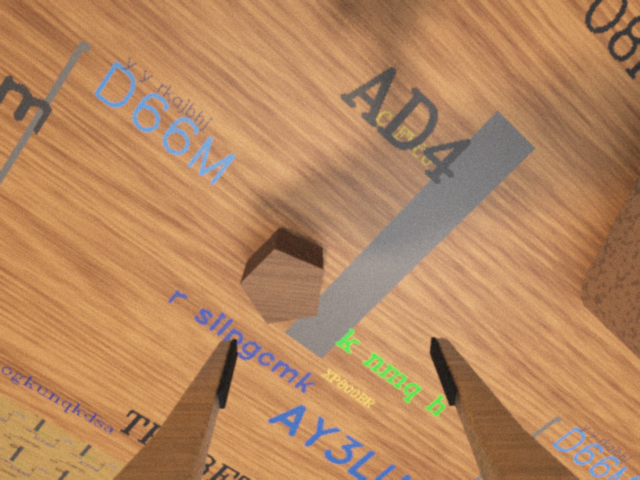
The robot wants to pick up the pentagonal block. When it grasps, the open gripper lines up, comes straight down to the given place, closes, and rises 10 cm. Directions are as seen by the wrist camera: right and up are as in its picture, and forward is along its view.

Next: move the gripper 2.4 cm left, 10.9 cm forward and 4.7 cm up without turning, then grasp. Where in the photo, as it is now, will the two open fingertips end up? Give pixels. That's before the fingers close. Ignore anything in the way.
[228, 221] and [344, 220]

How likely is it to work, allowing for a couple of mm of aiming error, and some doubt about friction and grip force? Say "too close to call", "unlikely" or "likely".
unlikely

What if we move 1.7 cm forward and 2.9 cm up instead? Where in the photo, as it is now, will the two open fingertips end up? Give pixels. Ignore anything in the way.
[245, 259] and [419, 257]

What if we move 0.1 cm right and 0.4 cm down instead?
[239, 359] and [431, 357]
